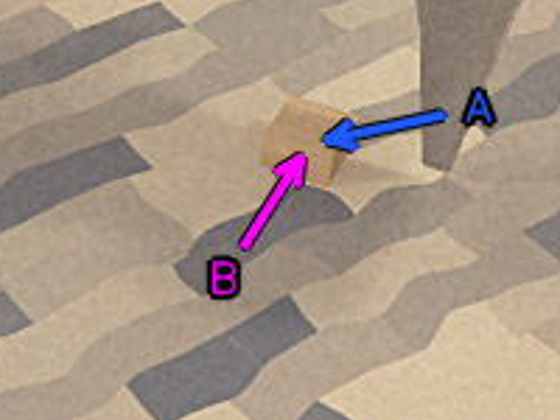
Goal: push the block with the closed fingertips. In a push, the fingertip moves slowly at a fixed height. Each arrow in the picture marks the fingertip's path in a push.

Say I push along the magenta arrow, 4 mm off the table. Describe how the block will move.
It slides along with almost no turn.
